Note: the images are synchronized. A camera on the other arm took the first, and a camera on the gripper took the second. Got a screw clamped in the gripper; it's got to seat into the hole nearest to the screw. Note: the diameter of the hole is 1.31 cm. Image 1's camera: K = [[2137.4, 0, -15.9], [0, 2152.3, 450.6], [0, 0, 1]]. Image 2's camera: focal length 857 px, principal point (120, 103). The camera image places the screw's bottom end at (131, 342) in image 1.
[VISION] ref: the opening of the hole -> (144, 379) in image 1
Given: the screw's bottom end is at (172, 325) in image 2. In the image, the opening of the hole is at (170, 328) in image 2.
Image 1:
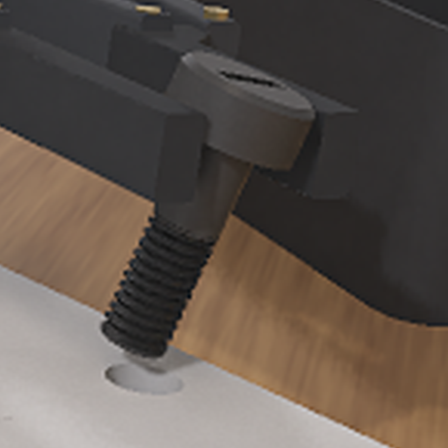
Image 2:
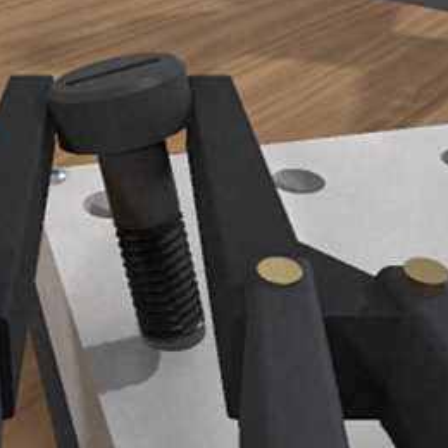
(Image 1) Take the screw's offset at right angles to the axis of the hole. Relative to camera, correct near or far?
Near
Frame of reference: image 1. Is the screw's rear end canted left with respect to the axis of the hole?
no
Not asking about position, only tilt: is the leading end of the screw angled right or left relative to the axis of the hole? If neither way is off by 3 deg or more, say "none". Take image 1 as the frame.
left
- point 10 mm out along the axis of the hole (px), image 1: (154, 321)
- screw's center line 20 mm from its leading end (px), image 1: (181, 232)
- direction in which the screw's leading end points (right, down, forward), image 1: [-0.38, 0.85, 0.36]
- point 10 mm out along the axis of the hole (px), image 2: (171, 281)
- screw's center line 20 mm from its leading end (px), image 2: (148, 221)
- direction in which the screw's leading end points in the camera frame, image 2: [0.22, 0.94, 0.26]
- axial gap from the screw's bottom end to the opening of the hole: 4.4 mm
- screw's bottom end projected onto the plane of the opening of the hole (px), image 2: (172, 346)
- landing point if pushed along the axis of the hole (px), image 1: (127, 367)
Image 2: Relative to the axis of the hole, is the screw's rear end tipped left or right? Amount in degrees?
13 deg left
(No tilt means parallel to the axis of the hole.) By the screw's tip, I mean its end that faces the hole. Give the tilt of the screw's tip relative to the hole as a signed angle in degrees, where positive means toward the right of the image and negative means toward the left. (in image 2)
+13°
